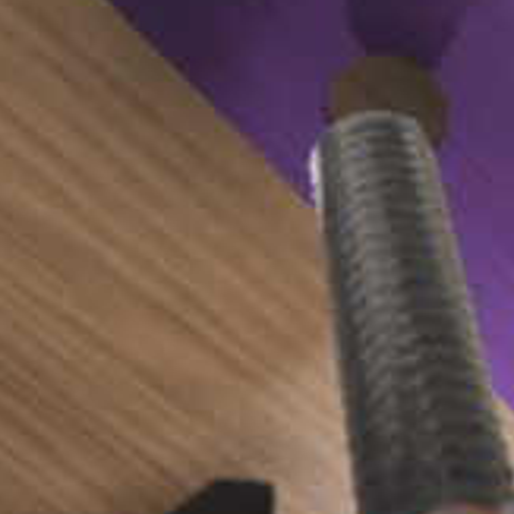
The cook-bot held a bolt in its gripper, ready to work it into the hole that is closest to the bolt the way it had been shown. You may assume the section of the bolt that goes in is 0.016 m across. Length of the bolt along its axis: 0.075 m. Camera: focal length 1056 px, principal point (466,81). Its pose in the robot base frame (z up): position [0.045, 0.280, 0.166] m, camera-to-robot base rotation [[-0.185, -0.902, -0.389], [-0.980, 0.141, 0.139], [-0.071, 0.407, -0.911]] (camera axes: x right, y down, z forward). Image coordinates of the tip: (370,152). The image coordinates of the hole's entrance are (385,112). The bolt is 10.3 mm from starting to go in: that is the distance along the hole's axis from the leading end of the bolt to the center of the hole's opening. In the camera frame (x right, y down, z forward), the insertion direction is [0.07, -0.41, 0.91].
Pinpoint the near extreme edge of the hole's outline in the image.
(403,57)

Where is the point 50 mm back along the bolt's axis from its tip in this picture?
(438,503)

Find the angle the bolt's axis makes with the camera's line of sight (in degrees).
42°

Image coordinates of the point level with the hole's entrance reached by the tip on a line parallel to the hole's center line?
(382,118)

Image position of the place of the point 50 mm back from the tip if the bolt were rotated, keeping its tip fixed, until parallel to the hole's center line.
(283,420)

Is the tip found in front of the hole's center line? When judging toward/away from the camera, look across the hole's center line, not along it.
no

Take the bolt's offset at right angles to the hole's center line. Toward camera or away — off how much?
1.1 mm away from the camera.

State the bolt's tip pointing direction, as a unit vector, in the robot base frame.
[0.29, 0.21, -0.93]

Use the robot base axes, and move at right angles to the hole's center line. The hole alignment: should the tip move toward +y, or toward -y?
-y

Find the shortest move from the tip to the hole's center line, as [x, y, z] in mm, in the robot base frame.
[0.8, -0.7, 0.0]

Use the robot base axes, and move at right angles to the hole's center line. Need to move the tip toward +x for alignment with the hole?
yes

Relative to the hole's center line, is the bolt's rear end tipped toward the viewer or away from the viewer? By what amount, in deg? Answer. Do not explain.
away, 9°

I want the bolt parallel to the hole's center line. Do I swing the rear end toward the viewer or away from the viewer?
toward

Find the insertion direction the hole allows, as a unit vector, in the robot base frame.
[0.00, 0.00, -1.00]
